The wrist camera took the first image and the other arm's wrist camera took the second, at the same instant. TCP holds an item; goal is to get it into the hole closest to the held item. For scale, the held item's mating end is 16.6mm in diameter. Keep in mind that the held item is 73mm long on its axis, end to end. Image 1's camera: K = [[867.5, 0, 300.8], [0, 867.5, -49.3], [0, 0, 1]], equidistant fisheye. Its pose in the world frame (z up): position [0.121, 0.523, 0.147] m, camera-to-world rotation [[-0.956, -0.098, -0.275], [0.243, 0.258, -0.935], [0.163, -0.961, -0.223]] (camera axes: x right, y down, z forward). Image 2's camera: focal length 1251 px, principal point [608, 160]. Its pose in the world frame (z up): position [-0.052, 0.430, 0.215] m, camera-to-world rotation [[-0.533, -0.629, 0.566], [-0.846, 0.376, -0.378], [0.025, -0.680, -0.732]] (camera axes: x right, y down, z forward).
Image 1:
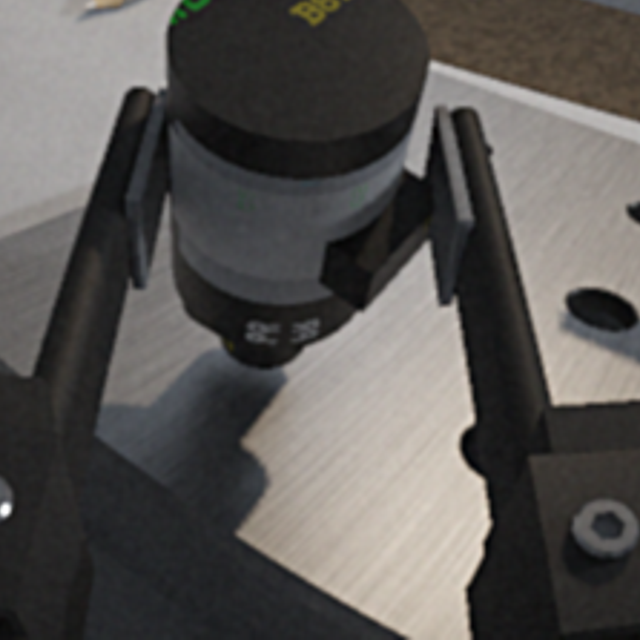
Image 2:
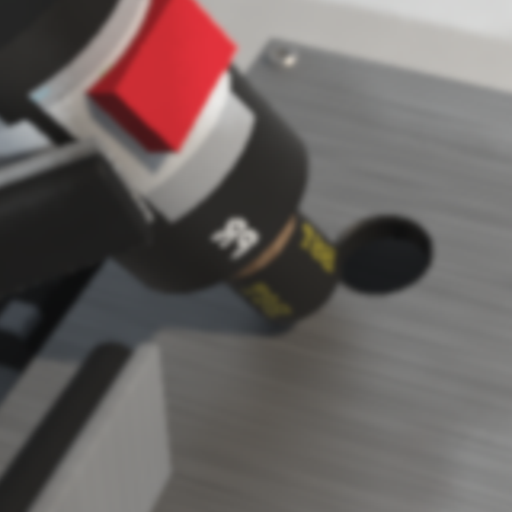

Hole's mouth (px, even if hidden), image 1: [227, 305]
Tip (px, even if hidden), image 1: [263, 332]
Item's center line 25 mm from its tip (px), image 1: [272, 258]
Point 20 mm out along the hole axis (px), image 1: [241, 222]
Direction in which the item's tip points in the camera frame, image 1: [-0.09, 0.80, 0.59]
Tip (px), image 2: [301, 282]
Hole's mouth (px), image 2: [381, 253]
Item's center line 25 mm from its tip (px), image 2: [211, 198]
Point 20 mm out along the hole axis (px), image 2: [368, 177]
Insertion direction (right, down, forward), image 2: [-0.02, 0.68, 0.73]
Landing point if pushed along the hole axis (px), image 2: [306, 303]
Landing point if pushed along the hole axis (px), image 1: [258, 355]
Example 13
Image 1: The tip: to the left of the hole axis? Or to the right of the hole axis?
Right
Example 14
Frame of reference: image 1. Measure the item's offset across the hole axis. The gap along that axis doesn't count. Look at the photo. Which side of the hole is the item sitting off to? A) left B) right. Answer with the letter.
B
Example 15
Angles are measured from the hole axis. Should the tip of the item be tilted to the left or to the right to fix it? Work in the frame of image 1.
The tip should be tilted to the left.
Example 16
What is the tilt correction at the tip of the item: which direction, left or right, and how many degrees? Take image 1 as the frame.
Left, 2°
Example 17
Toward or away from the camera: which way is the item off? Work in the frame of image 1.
Toward the camera
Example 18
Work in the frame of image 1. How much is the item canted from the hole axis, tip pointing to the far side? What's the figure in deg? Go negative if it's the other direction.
23
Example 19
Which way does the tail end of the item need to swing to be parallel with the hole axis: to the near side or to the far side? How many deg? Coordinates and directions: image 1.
23° to the far side
